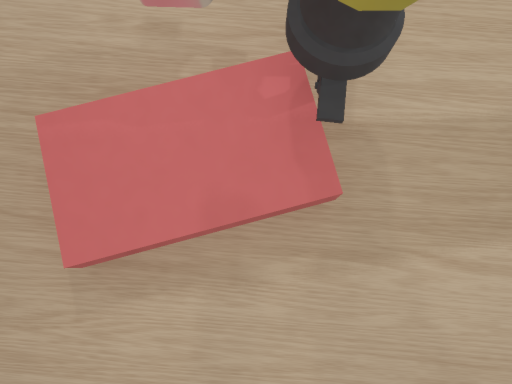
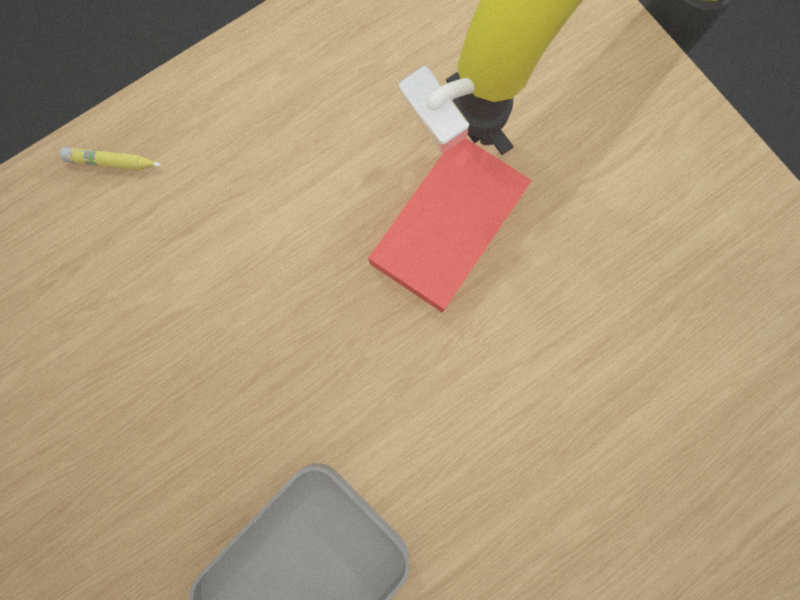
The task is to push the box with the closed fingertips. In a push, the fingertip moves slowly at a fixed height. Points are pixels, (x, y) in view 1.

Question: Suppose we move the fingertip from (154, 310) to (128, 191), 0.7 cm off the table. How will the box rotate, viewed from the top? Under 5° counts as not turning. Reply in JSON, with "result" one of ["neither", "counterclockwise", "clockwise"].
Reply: {"result": "clockwise"}
